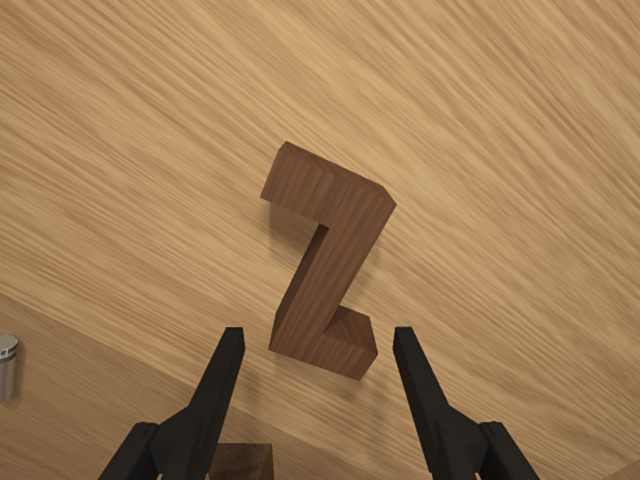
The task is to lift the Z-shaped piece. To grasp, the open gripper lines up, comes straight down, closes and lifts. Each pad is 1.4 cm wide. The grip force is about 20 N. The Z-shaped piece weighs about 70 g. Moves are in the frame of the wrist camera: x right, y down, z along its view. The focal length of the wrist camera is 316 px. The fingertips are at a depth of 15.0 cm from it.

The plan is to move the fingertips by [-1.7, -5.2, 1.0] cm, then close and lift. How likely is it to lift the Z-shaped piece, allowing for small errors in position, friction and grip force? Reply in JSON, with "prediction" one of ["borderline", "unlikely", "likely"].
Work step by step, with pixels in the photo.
Open fingertips: [215, 230] and [354, 230]
Their height above the table: 1.4 cm
Way in: a finger hits the Z-shaped piece at [360, 231].
Answer: {"prediction": "unlikely"}

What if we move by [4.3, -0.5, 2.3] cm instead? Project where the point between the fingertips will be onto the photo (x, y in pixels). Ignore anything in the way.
[397, 315]
